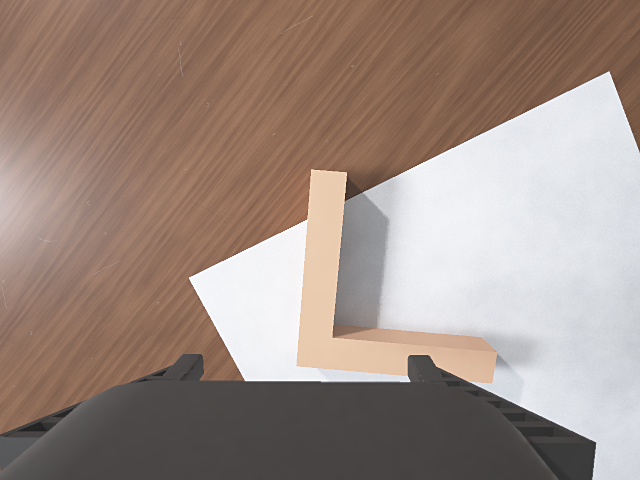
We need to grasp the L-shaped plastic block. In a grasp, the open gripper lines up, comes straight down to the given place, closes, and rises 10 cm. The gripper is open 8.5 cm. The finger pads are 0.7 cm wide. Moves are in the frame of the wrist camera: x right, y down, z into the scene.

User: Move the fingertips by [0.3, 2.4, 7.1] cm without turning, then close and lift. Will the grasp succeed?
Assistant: No

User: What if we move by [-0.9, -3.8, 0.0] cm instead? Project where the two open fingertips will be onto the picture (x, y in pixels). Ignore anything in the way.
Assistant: [183, 274] and [386, 274]

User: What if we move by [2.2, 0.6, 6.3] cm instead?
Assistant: [275, 337] and [418, 338]

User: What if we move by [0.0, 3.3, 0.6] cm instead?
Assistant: [208, 434] and [403, 436]

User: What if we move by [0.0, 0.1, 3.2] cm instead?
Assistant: [224, 344] and [391, 344]
